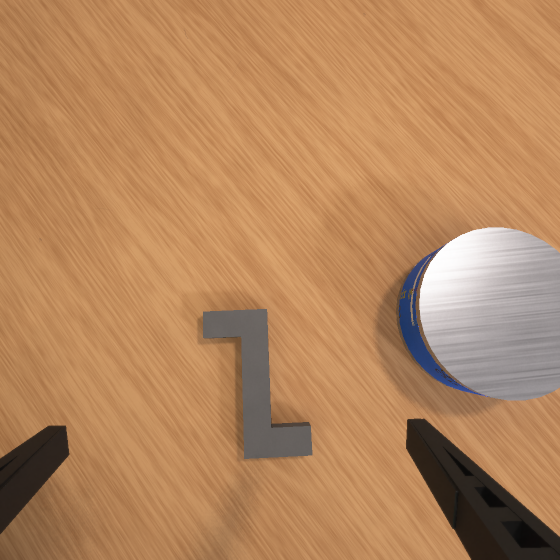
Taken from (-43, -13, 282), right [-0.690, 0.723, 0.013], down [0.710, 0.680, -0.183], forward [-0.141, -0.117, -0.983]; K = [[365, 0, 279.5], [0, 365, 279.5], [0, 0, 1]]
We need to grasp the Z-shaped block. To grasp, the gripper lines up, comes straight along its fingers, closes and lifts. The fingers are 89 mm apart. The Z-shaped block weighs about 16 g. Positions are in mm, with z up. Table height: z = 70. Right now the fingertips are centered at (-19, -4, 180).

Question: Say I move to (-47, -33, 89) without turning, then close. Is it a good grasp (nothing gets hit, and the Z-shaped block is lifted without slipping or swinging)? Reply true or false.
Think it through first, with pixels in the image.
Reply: Open fingertips: (168, 316) and (336, 314)
Their height above the table: 19 mm
Way in: clear.
Between the pads: nothing. They close 8 mm short of it.
Answer: false
